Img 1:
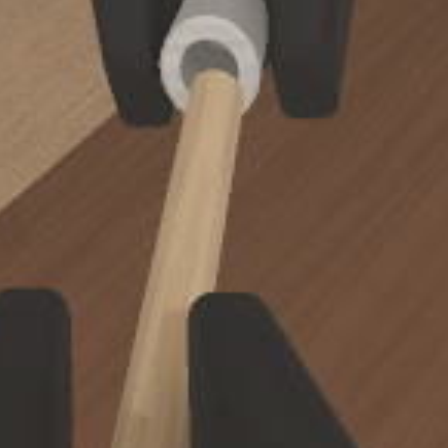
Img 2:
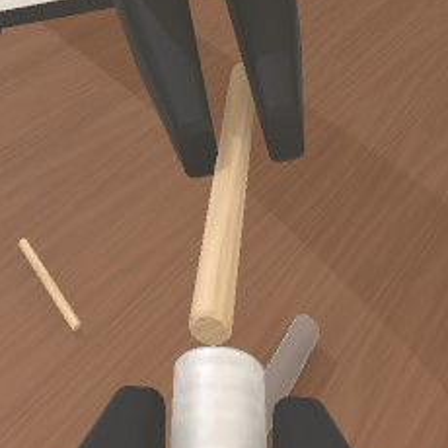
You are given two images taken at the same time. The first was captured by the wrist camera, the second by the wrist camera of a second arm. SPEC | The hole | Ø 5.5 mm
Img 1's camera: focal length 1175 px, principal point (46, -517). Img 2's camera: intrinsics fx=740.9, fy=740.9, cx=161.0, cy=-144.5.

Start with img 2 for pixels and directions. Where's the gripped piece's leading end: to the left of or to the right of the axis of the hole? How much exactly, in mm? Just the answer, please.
Left, 1.1 mm
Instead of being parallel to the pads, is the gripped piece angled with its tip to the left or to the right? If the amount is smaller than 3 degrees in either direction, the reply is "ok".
Left
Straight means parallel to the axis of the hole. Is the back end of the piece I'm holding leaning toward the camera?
No.
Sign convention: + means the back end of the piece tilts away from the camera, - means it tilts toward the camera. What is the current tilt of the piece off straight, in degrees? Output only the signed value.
+20
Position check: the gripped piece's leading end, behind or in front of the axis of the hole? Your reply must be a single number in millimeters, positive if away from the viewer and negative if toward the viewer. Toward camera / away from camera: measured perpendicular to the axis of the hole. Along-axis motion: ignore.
+0.6
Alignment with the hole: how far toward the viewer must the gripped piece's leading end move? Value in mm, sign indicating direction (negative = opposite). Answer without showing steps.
+0.6
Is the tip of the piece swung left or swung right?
It's swung left.
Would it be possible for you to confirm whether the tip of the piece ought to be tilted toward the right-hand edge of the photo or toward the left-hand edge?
It ought to be tilted toward the right-hand edge.
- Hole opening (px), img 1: (209, 70)
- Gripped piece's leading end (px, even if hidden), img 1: (217, 89)
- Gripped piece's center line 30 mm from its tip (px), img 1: (160, 398)
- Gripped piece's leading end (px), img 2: (209, 331)
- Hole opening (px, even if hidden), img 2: (219, 365)
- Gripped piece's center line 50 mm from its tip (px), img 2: (241, 92)
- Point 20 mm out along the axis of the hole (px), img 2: (220, 191)
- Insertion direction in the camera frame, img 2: [-0.07, 0.54, -0.84]
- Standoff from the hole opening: 3.6 mm
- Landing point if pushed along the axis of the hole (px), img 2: (209, 367)
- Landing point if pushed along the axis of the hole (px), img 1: (221, 77)
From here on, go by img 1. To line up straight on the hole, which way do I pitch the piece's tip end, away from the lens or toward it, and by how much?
Away from the lens, 21°
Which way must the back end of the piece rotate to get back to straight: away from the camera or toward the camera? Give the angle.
Toward the camera, 21°
